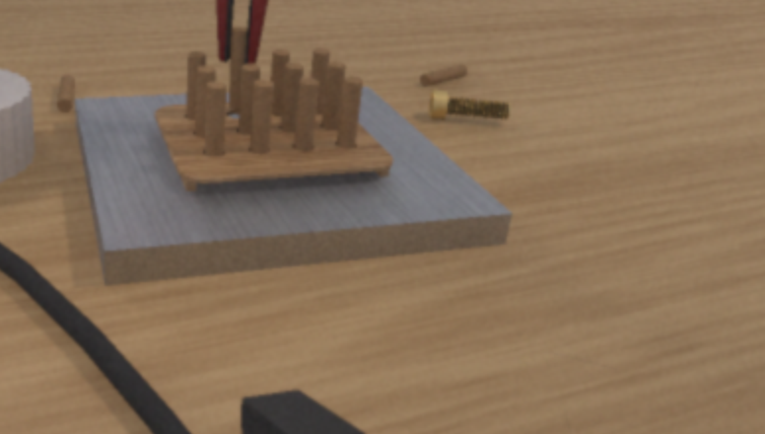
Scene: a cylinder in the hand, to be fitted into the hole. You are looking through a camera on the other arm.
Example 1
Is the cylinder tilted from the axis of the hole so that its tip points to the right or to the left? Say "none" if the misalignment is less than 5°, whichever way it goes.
none

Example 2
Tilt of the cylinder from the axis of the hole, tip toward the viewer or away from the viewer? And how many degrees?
0°

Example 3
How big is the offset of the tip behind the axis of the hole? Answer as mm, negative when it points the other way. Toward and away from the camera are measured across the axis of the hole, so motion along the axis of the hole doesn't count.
0
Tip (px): (236,107)
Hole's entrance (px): (236,114)
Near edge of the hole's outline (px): (236,118)
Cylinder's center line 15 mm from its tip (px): (238,67)
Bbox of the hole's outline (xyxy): [226, 110, 246, 118]
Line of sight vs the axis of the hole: 68°
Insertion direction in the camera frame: [-0.06, 0.92, 0.40]
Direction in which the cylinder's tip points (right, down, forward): [-0.05, 0.92, 0.39]
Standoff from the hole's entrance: 3 mm
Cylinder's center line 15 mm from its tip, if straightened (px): (239,67)
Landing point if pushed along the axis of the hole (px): (236,113)
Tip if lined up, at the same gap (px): (236,107)
